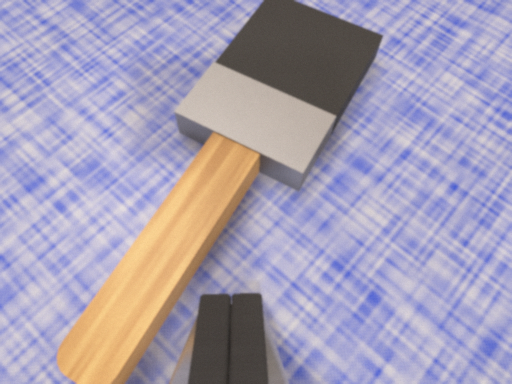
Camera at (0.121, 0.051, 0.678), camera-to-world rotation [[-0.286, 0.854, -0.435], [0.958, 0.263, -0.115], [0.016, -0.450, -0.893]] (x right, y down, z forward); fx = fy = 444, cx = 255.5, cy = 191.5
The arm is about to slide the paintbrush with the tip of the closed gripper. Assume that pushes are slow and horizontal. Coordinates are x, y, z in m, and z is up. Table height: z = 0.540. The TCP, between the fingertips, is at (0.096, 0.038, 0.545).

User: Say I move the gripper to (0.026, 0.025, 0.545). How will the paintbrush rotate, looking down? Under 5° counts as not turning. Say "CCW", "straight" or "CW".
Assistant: straight
